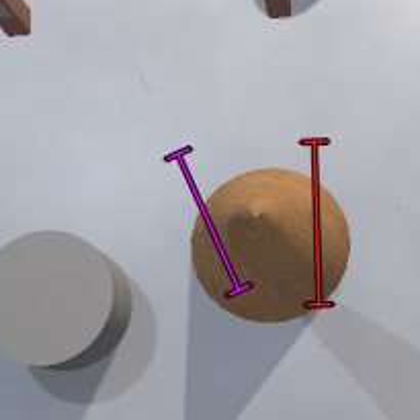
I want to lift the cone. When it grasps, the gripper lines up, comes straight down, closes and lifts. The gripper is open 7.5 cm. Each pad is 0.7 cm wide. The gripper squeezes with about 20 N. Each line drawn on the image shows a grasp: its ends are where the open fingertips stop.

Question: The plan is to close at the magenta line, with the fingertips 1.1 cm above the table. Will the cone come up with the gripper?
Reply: No.
